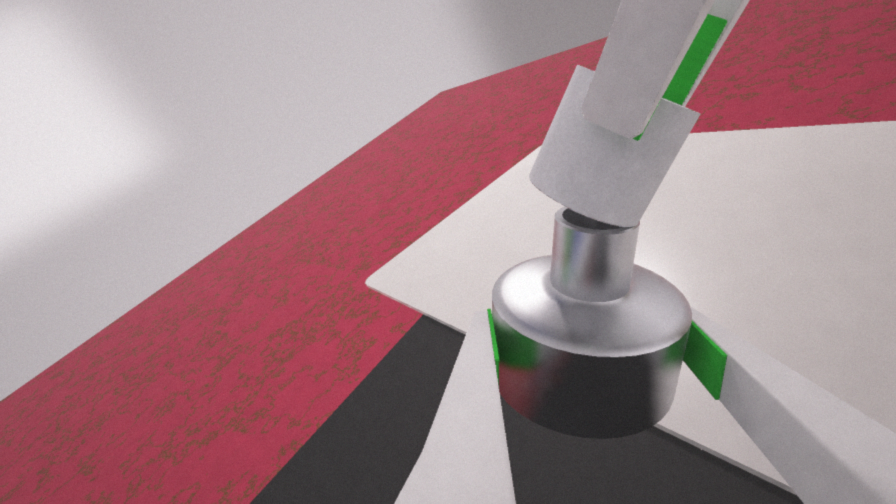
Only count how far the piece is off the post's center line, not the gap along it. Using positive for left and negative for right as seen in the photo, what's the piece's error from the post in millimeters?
+3.4 mm
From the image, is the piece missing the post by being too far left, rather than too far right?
Yes
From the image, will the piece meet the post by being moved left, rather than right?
No
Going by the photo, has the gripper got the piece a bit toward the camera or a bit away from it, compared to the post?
A bit toward the camera, 2.5 mm.
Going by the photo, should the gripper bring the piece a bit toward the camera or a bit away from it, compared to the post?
A bit away from the camera, 2.5 mm.
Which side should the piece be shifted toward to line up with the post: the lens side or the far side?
the far side
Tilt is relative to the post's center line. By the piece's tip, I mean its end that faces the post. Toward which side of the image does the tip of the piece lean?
Left
